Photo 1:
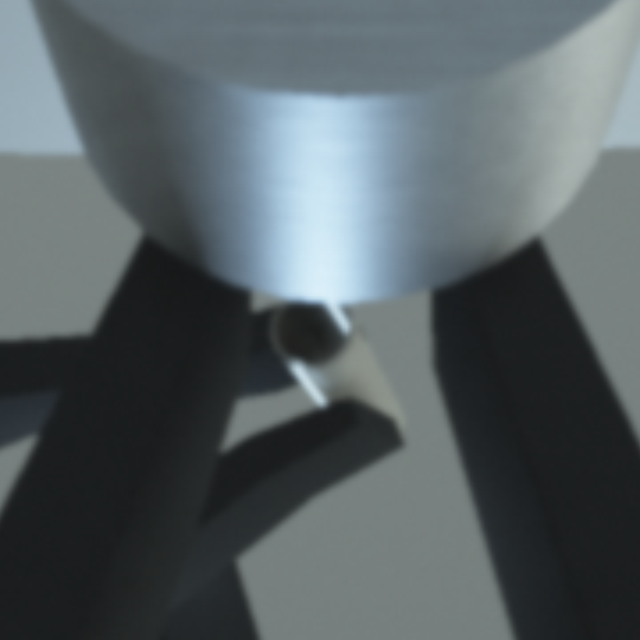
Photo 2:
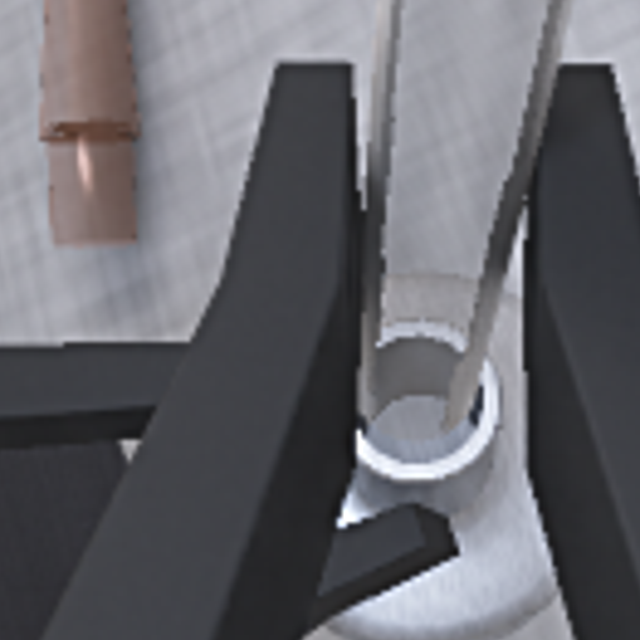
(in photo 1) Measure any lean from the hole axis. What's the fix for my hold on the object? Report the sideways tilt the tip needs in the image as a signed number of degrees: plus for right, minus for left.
7°
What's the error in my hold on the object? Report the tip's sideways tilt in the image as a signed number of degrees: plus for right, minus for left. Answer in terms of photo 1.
-7°
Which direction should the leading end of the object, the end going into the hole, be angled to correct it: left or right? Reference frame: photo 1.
right
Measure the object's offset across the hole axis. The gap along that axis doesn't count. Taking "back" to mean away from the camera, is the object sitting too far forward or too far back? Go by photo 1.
too far forward
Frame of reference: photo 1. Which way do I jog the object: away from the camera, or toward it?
away
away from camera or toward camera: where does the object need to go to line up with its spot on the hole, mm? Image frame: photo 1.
away from camera, 0.9 mm
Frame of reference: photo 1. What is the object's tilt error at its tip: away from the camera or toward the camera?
The tip is off by 6° toward the camera.
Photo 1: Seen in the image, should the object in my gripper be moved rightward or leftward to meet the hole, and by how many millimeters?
Rightward, 3.5 mm
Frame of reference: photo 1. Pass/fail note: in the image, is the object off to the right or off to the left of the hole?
Off to the left
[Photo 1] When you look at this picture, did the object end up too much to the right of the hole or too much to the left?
left
